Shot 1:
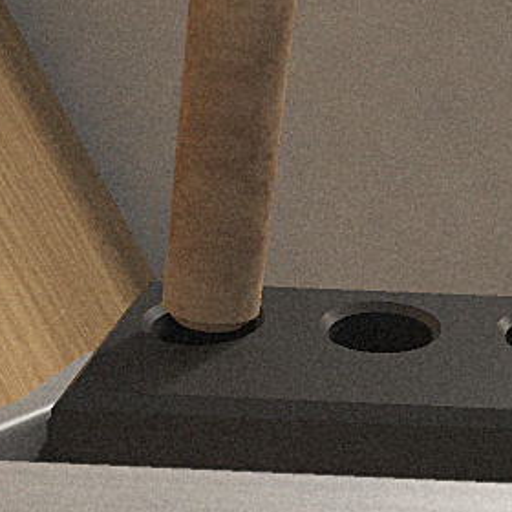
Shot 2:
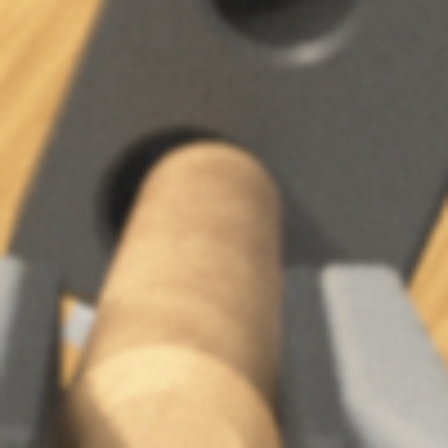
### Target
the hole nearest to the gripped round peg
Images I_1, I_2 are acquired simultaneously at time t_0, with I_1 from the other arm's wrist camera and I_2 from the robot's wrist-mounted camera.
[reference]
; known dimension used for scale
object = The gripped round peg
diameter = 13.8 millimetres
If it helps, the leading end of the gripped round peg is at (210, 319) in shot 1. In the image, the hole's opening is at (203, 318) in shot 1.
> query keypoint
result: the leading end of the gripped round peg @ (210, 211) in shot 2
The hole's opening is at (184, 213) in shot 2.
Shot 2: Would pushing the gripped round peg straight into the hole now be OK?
No. Swing the gripped round peg's tail end 2° right and 8° away from the camera, pivoting on its tip. Shift the gripped round peg 2.6 mm left. Then push it straight in.
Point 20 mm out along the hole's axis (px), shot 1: (198, 186)
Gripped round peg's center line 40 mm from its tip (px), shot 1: (239, 37)
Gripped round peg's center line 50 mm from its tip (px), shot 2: (189, 326)
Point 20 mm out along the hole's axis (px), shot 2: (183, 282)
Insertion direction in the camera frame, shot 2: [0.03, -0.19, 0.98]
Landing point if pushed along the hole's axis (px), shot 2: (210, 208)
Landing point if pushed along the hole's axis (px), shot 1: (210, 324)
